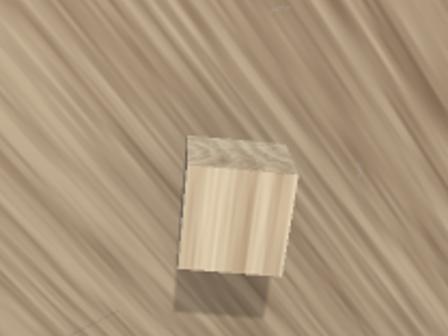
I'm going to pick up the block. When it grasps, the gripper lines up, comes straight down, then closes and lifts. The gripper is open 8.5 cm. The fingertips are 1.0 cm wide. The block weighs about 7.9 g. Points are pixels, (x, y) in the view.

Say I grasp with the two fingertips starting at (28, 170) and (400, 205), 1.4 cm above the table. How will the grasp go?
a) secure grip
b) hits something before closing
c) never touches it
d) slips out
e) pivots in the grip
a
